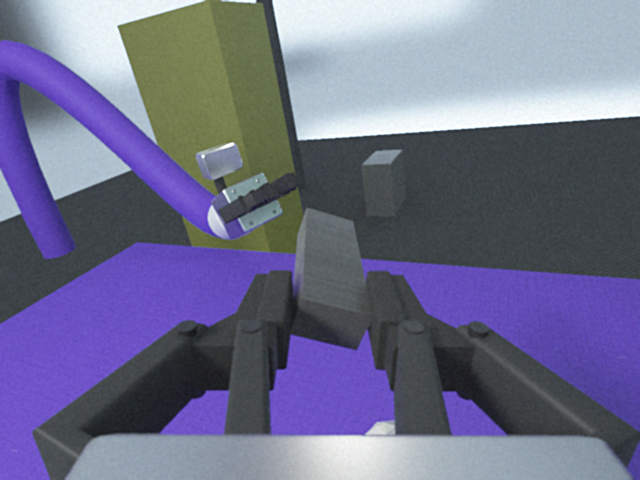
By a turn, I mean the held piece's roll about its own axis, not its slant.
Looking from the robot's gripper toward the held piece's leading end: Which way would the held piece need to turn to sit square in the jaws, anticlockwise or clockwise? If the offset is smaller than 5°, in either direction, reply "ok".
anticlockwise
